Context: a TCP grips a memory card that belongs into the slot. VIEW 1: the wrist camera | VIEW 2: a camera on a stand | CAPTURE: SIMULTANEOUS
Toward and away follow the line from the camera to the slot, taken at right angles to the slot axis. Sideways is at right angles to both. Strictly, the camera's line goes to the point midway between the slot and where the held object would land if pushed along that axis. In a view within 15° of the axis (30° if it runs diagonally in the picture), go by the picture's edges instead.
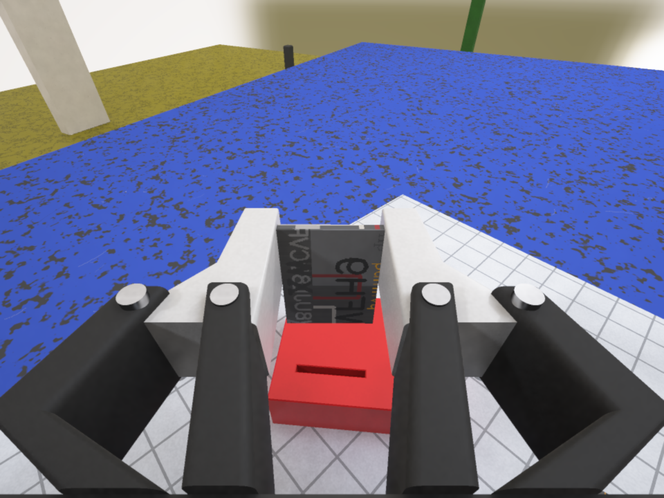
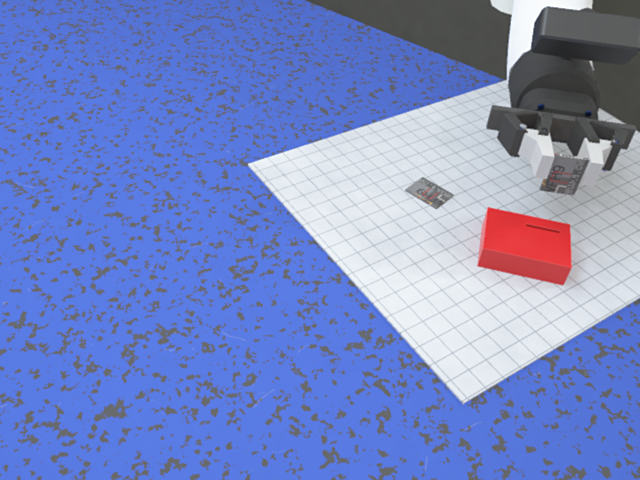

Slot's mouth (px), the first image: (330, 370)
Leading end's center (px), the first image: (329, 320)
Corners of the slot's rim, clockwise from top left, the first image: (296, 364), (365, 370), (365, 377), (295, 371)
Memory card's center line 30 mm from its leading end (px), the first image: (330, 234)
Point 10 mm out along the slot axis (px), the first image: (330, 355)
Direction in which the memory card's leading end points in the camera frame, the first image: [-0.01, 0.79, 0.62]
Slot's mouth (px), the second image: (543, 228)
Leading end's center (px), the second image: (556, 192)
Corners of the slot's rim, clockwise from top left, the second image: (526, 223), (560, 230), (560, 233), (526, 225)
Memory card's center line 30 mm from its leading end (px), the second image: (570, 158)
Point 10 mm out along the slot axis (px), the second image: (547, 218)
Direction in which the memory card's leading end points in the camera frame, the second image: [-0.05, 0.70, 0.71]
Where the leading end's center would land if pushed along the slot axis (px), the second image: (543, 225)
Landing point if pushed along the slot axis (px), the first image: (329, 378)
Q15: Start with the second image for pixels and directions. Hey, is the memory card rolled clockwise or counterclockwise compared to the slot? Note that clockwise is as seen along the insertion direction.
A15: Counterclockwise
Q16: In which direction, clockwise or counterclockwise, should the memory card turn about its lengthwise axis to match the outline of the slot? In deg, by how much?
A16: Clockwise, 5°
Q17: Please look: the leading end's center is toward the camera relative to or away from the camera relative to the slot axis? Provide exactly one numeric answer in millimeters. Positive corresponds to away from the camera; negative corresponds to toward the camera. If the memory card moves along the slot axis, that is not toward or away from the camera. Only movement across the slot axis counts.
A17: 2.9
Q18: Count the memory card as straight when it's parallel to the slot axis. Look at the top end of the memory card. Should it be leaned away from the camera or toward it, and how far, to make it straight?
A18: Away from the camera, 2 degrees
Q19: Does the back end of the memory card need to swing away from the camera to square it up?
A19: Yes
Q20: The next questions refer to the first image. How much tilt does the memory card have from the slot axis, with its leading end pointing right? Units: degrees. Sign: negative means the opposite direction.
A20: 0
